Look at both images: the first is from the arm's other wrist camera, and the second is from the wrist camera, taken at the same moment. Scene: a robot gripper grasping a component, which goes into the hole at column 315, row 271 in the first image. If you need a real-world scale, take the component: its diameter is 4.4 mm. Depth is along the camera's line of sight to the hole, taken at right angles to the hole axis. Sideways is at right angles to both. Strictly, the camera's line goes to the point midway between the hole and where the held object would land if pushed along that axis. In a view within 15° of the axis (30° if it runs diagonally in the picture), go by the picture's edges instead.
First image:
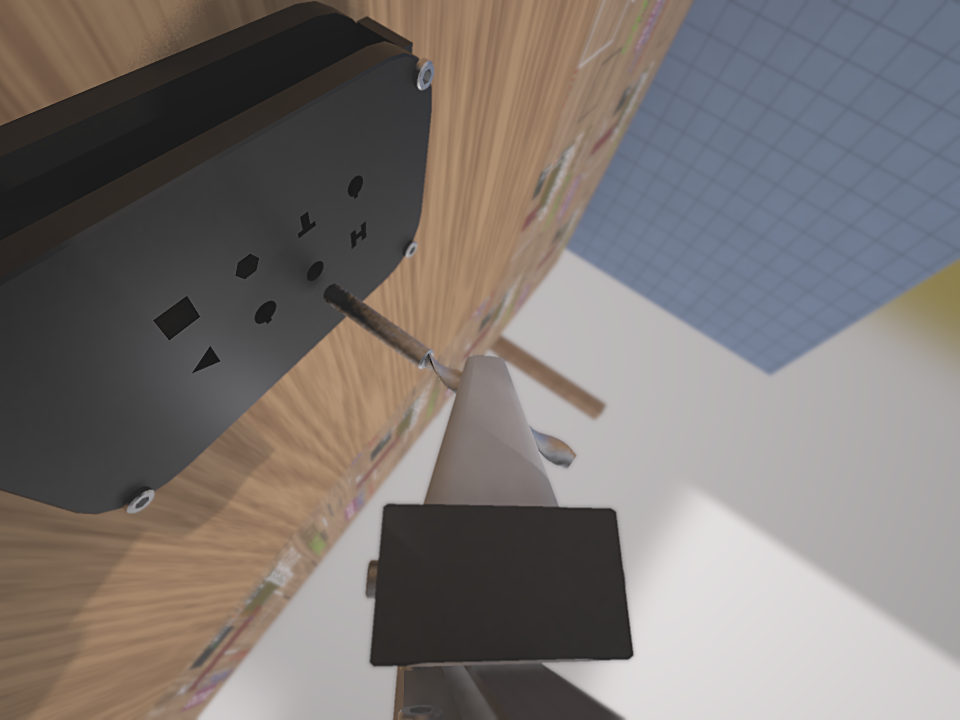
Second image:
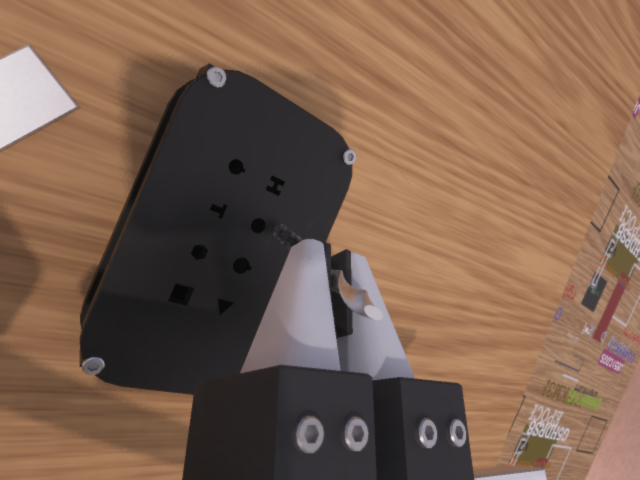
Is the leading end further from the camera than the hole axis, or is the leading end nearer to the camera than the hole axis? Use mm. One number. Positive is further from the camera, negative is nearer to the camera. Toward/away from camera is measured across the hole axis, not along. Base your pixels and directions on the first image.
6.0
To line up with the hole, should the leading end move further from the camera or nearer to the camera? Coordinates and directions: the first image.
nearer
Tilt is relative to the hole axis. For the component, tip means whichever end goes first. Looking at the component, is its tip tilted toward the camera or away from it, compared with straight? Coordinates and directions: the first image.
away
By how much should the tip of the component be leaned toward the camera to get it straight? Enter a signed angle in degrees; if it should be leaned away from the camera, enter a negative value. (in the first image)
9°
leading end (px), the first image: (330,291)
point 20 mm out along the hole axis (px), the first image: (395,325)
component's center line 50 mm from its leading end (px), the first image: (524,429)
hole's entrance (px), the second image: (258,225)
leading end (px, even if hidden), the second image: (279,230)
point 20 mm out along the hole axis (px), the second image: (286,240)
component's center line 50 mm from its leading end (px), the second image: (348,290)
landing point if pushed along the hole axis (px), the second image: (277,229)
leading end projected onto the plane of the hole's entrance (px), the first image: (322,286)
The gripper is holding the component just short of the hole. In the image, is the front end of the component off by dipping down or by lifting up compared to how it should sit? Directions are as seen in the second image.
up
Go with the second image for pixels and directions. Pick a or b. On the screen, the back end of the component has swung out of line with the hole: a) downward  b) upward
a
